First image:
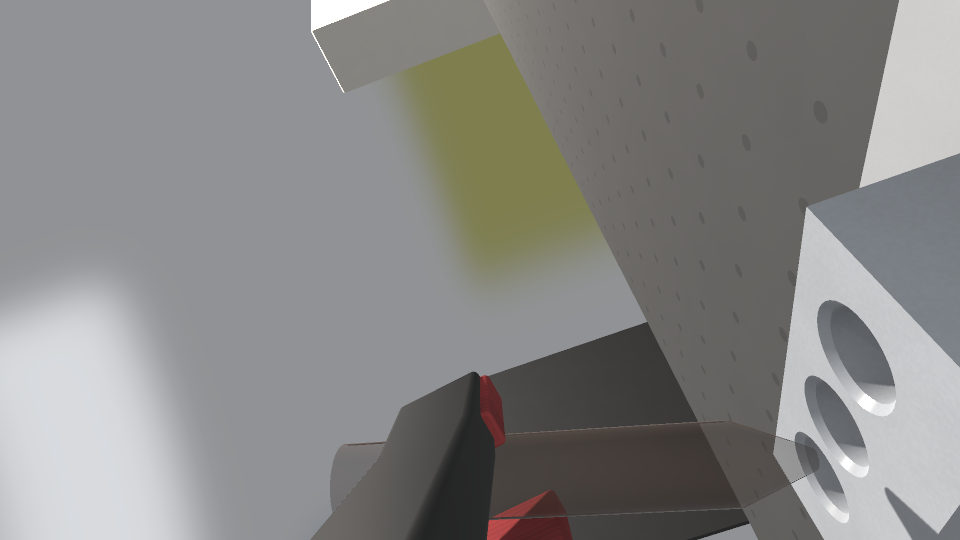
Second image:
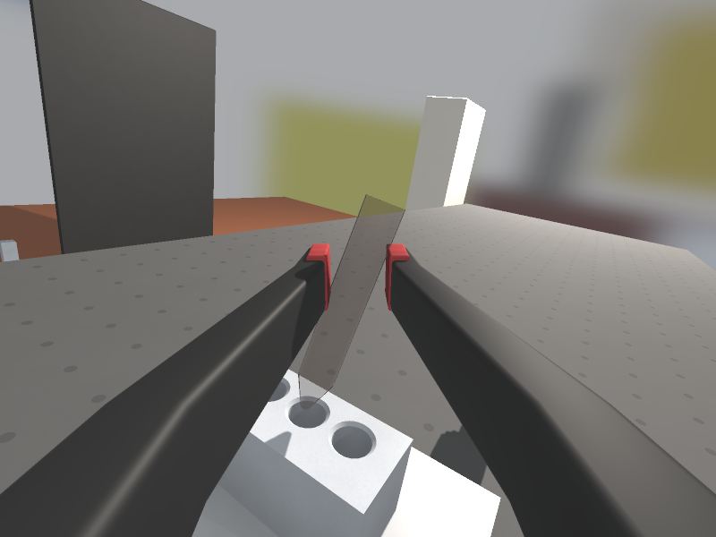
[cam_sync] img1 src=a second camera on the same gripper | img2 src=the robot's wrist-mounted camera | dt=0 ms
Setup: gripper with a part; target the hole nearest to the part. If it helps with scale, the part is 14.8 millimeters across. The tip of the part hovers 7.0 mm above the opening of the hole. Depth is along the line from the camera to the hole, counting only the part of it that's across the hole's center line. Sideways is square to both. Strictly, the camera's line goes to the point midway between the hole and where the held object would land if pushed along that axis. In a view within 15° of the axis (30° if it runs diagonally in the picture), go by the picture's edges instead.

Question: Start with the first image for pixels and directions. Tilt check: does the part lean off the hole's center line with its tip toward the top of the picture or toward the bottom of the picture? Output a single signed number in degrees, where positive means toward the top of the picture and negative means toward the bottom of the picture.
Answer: -14
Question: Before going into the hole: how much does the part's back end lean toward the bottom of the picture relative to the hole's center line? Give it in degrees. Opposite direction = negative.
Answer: -14
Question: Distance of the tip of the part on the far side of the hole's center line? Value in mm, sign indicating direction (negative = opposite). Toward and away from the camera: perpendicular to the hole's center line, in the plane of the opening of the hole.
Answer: -3.8
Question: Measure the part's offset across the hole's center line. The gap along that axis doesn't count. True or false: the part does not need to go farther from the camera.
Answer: False
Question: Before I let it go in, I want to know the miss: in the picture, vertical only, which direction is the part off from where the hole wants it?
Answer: Down
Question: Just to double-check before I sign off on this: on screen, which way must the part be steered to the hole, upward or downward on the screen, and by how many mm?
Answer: Upward, 4.2 mm
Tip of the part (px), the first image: (814, 458)
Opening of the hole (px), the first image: (834, 425)
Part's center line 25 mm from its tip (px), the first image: (666, 466)
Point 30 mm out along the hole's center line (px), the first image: (674, 476)
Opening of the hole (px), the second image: (307, 411)
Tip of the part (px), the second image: (304, 406)
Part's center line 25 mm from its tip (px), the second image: (326, 351)
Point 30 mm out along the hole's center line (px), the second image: (315, 348)
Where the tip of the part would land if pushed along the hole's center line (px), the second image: (303, 420)
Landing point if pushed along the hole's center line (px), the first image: (854, 446)
